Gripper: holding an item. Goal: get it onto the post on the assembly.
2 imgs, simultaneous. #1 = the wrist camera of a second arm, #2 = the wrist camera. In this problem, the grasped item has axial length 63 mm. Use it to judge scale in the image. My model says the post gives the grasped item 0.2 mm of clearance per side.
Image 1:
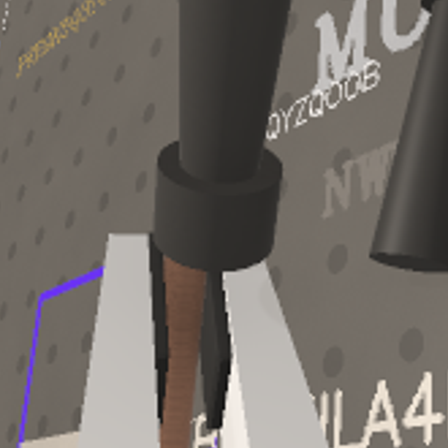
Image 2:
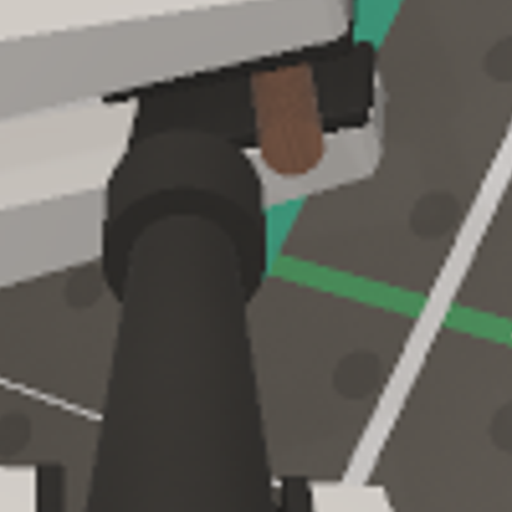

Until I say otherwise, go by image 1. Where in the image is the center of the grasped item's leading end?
[213, 239]
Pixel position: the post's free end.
[191, 200]
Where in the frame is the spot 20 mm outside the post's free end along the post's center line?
[205, 43]
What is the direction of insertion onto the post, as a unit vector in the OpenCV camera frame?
[-0.06, 0.87, 0.48]
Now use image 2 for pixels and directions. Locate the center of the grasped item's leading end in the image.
[184, 198]
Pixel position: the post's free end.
[292, 148]
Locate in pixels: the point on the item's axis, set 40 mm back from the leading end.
[181, 489]
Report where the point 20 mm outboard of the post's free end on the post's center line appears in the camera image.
[312, 276]
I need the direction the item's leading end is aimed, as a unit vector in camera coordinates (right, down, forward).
[0.04, -0.59, 0.80]
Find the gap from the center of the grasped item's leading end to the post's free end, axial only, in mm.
0 mm
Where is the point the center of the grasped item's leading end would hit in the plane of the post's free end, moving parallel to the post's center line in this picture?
[184, 196]
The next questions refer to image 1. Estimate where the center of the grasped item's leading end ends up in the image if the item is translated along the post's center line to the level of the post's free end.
[212, 243]
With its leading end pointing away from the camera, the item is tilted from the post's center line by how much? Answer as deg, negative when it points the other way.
2
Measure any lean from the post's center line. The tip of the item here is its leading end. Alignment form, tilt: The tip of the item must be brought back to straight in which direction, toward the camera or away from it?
The tip must be brought back 2° toward the camera.
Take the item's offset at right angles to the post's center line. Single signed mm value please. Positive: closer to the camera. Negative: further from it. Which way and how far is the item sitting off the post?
10
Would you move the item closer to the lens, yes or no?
No
